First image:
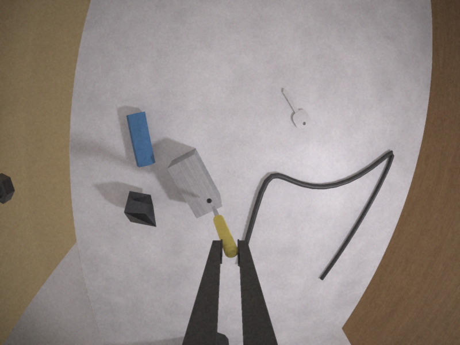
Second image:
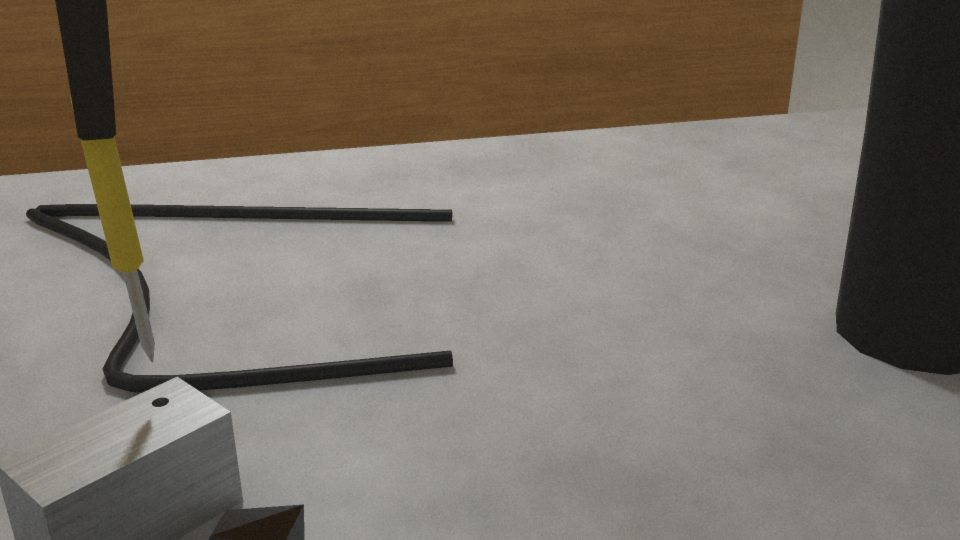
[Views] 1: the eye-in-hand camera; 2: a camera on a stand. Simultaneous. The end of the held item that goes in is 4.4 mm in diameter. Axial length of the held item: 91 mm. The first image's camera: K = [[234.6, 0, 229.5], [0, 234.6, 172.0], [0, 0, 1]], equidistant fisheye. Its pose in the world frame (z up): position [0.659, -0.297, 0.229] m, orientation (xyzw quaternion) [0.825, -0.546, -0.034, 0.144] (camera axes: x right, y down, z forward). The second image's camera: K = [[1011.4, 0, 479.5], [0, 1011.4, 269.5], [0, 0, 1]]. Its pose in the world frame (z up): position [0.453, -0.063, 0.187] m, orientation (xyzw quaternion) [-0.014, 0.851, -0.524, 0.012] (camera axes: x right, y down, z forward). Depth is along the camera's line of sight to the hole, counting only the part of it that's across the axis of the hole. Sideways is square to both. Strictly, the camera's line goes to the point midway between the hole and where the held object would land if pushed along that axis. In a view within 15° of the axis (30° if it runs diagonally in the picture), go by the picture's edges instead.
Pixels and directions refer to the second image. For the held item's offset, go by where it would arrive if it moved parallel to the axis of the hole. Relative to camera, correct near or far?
Near

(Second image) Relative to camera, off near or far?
Far

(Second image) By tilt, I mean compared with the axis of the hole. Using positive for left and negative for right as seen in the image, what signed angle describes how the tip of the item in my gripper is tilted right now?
-3.2°

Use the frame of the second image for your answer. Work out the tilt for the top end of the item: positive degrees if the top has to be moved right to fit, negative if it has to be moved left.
+3.2°

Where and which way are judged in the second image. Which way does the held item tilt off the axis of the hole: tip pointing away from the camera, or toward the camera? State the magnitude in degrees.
toward, 6.0°

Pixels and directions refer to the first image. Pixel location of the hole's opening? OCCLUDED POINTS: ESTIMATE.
(209, 200)

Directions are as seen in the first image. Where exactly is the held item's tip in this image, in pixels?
(213, 205)

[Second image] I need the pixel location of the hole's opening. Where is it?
(160, 402)

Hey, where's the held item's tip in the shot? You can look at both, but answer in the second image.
(152, 362)

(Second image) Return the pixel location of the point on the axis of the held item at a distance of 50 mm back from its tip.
(117, 218)

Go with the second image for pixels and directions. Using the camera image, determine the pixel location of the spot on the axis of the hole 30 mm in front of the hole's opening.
(146, 323)

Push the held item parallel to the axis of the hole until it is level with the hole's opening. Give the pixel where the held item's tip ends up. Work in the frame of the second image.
(158, 396)

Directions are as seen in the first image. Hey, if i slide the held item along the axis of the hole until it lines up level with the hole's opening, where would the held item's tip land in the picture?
(212, 200)

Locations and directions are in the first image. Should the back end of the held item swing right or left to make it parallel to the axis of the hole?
left

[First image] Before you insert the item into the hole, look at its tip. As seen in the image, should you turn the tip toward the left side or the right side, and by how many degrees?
The right side, 6.1 degrees
